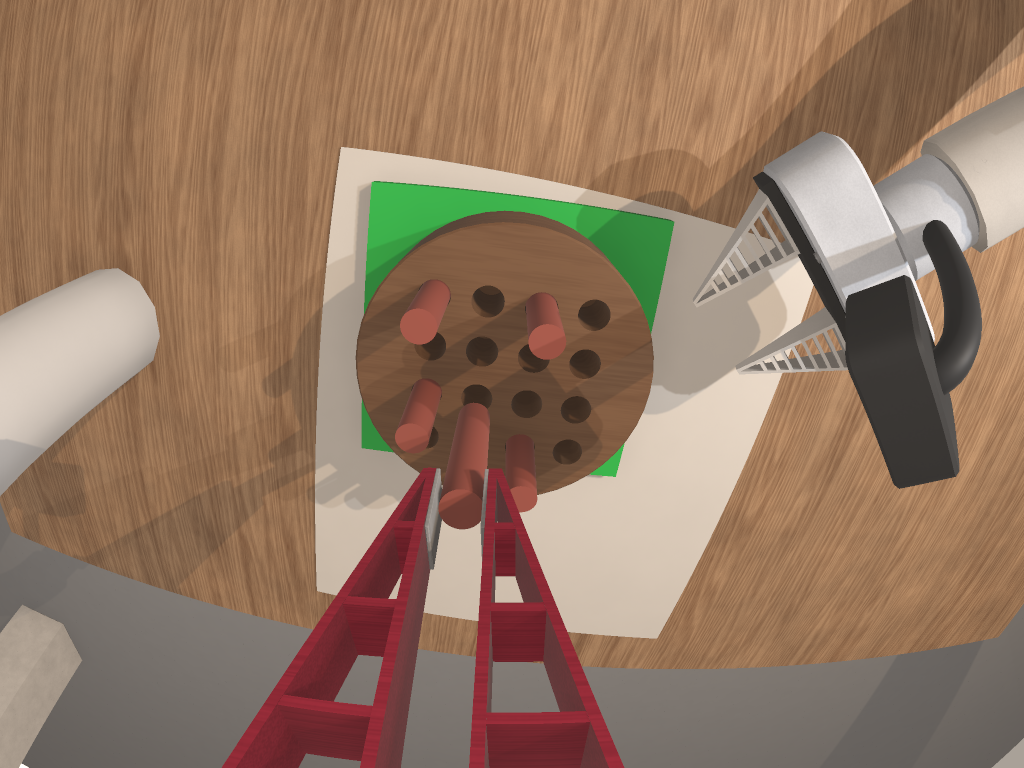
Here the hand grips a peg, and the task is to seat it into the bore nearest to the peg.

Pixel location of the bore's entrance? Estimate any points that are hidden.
[476, 398]
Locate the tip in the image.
[474, 417]
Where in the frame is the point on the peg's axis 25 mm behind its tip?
[471, 438]
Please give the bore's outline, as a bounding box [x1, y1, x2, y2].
[461, 384, 492, 412]
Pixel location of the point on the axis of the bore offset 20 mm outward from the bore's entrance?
[474, 417]
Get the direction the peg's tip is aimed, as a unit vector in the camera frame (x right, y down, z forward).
[-0.02, -0.28, 0.96]
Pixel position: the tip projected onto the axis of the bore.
[473, 419]
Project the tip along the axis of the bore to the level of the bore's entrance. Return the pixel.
[477, 396]
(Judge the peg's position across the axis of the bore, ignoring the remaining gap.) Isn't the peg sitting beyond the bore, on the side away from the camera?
No
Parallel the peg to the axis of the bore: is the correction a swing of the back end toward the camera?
No
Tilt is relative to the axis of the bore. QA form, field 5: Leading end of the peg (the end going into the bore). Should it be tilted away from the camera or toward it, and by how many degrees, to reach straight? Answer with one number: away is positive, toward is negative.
-8.2°
